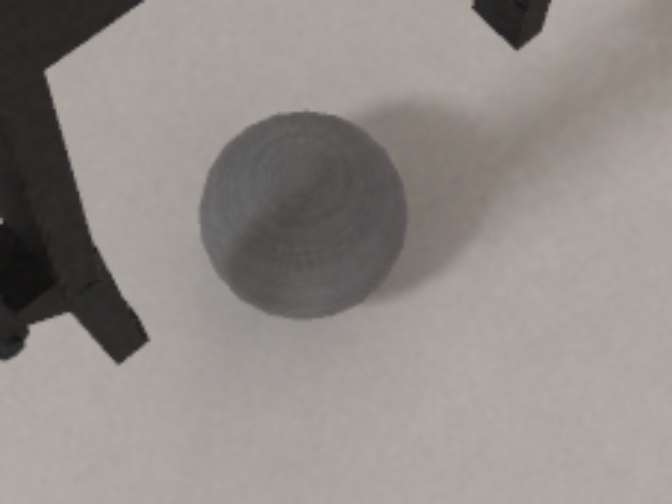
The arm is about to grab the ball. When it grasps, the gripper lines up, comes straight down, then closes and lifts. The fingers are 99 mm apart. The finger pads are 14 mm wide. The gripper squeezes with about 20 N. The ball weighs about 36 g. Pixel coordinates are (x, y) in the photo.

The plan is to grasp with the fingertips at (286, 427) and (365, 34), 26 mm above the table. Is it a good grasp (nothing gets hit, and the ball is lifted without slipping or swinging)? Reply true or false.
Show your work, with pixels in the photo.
Way in: clear.
The fingers overlap it by 22 mm from their tips.
Width at the pads: 47 mm
Once gripped, the pads press on it about 10° from head-on.
Weight: about 36 g
Center of mass: (303, 215), 6 mm horizontally from the middle of where it's gripped
The pads can hold that.
Answer: true
